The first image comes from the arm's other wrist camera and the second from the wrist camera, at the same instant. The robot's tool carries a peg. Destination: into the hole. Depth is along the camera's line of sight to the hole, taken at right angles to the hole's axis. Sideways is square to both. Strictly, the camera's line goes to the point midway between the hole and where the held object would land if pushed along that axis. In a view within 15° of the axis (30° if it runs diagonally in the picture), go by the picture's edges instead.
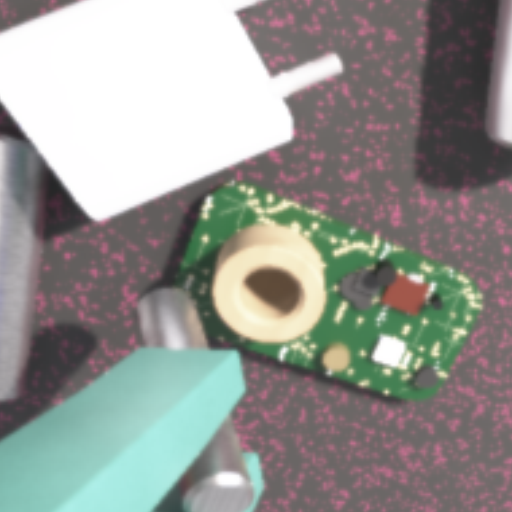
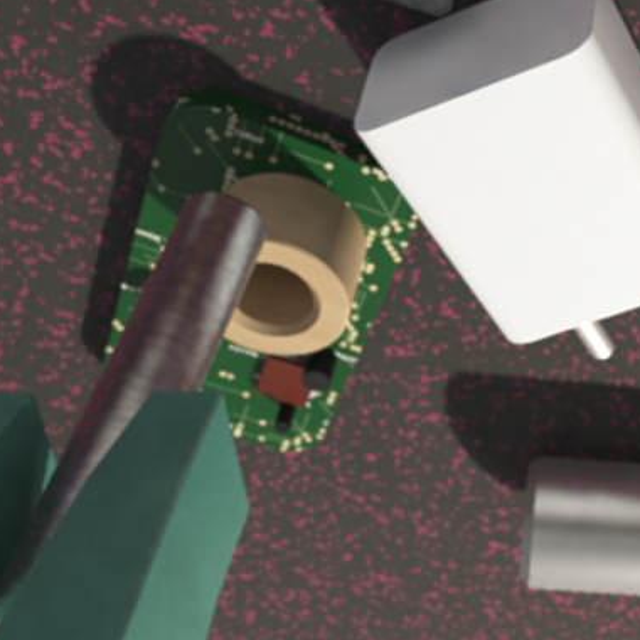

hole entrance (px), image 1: (269, 296)
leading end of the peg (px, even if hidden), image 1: (165, 308)
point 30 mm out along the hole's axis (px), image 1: (267, 350)
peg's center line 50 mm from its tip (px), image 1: (205, 448)
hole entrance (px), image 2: (268, 299)
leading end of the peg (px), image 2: (229, 214)
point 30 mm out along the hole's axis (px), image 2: (223, 437)
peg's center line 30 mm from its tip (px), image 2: (149, 386)
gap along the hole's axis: 6.2 mm
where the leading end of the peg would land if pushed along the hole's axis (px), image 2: (239, 188)
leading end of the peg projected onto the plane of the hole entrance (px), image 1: (169, 297)

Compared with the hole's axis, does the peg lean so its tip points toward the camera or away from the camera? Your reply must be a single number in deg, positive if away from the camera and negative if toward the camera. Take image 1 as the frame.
-6

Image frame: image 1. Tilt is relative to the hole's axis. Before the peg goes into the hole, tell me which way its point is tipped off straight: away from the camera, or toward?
Toward

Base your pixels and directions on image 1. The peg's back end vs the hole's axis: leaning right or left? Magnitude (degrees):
right, 14 degrees

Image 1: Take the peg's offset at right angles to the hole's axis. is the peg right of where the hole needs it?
no

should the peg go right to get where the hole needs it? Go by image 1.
yes

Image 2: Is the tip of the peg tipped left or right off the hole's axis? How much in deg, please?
right, 3 degrees
